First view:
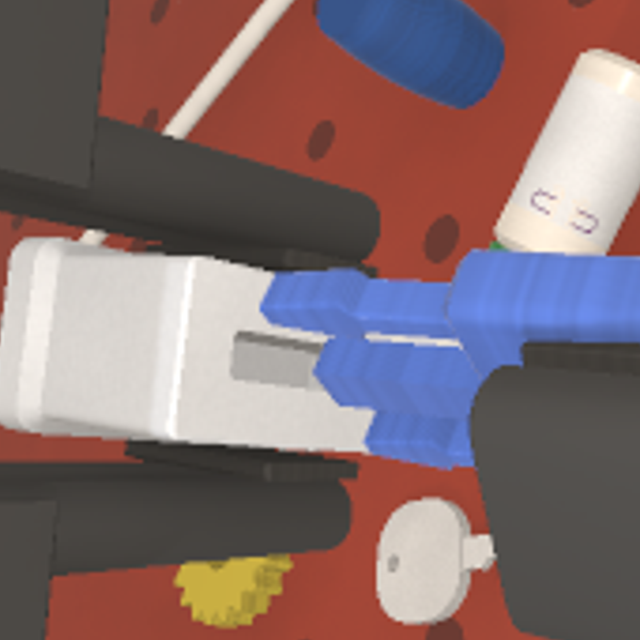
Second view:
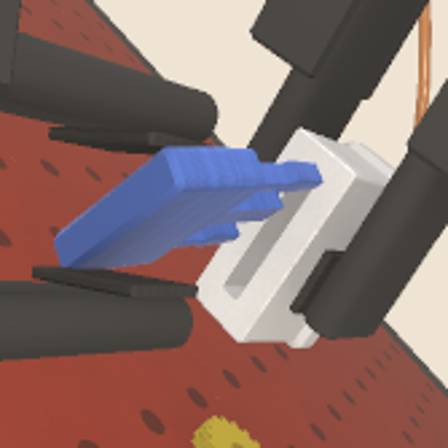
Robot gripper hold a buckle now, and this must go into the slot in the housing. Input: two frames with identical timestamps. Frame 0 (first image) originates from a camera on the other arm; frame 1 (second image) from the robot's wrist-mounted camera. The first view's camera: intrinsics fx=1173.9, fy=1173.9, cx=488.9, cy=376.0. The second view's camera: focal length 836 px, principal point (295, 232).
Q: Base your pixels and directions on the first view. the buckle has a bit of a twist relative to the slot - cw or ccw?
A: cw
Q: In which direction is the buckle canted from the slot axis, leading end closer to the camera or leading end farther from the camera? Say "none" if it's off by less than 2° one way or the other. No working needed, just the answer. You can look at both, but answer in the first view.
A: Closer
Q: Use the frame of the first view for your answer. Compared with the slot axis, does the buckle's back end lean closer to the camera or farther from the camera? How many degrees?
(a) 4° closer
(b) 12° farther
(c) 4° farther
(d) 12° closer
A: b
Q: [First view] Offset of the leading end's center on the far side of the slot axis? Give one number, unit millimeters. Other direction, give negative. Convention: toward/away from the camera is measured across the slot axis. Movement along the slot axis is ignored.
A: -6.6
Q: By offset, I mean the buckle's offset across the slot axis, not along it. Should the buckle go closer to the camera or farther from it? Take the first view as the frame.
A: Farther
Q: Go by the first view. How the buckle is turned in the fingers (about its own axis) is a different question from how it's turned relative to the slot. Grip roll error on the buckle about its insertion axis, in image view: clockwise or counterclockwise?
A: counterclockwise
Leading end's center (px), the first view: (329, 371)
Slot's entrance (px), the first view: (340, 369)
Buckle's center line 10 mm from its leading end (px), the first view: (423, 380)
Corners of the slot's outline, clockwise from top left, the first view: (235, 328), (431, 362), (427, 403), (228, 379)
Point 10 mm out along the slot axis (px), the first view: (417, 377)
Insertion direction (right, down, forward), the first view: [-0.80, -0.07, 0.59]
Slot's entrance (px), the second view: (268, 236)
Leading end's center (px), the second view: (271, 204)
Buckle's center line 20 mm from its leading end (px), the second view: (193, 209)
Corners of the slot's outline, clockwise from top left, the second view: (301, 168), (317, 181), (235, 301), (221, 287)
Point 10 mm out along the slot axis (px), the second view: (237, 230)
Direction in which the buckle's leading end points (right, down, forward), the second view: [0.62, -0.07, 0.78]
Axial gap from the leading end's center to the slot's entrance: 4.7 mm
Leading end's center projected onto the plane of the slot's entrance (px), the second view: (285, 207)
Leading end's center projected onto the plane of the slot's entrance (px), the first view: (293, 367)
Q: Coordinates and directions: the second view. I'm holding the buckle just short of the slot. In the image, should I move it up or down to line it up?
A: down
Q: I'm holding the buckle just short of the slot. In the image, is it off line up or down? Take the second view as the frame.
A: up
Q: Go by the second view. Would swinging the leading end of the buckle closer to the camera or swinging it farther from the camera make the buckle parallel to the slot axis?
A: Farther
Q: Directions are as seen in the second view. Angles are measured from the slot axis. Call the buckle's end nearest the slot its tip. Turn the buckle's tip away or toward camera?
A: away
